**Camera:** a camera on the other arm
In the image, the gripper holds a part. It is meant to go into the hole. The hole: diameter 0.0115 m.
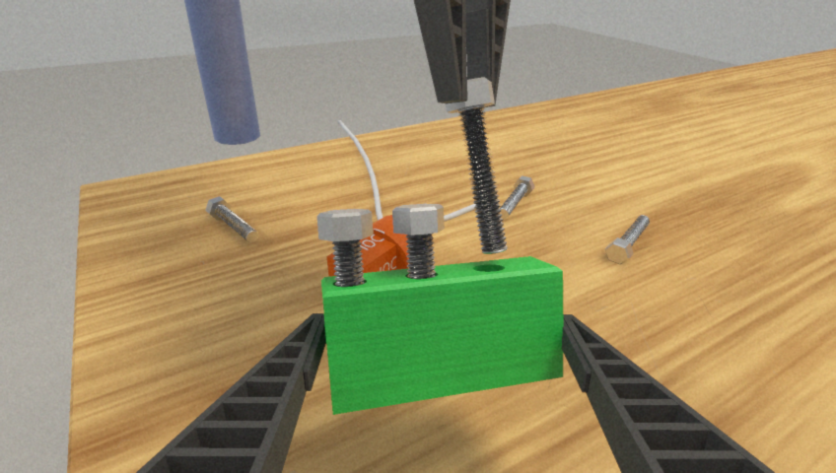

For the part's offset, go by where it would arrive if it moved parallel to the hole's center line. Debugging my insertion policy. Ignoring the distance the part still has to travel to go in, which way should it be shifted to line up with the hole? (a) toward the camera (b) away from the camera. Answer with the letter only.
a
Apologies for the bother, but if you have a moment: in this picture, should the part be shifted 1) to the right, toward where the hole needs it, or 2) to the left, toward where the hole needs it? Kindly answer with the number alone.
2
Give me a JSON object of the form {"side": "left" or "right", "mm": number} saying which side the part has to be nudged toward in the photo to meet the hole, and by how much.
{"side": "left", "mm": 2.3}
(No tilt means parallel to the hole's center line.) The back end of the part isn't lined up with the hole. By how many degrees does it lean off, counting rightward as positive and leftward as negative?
-8°
